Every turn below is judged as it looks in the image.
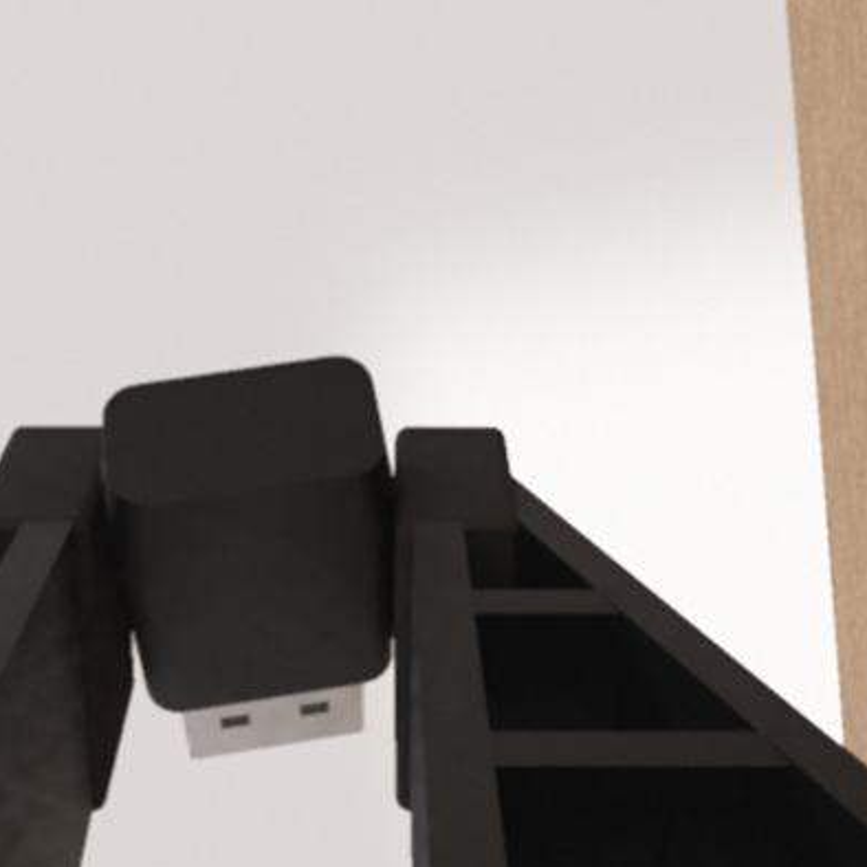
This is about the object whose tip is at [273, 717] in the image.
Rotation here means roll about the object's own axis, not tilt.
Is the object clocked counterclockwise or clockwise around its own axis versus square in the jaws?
counterclockwise
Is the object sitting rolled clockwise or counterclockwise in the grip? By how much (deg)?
counterclockwise, 10°
